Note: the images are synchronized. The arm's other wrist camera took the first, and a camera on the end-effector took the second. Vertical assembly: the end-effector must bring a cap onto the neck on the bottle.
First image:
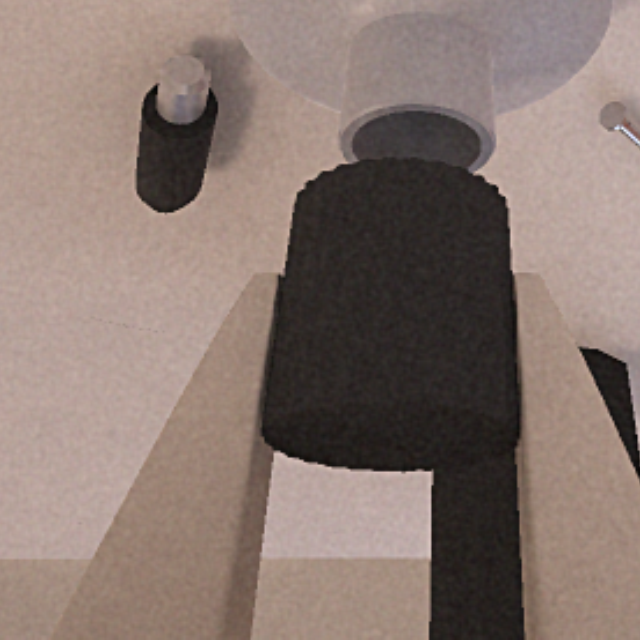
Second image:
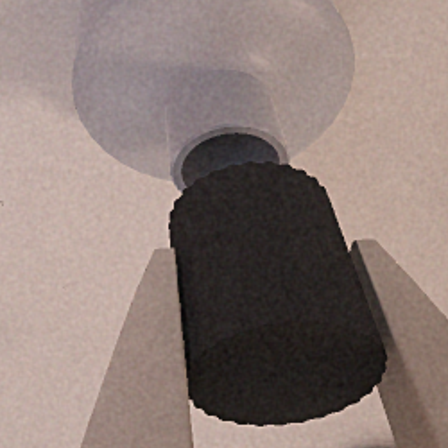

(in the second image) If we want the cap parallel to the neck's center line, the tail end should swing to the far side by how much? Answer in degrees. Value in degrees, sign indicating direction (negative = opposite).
0.0
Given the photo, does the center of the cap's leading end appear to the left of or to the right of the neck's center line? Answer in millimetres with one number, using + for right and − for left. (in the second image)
1.4
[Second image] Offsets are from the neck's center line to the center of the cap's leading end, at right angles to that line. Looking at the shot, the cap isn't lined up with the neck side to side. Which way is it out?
Right
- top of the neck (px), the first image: (416, 147)
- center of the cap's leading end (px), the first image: (401, 212)
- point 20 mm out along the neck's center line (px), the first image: (412, 287)
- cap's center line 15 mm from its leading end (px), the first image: (396, 329)
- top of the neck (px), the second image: (230, 169)
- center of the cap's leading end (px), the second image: (249, 218)
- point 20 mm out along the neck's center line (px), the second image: (250, 263)
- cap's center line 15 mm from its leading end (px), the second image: (267, 298)
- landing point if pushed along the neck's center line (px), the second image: (239, 172)
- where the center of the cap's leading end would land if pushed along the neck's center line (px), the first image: (404, 143)
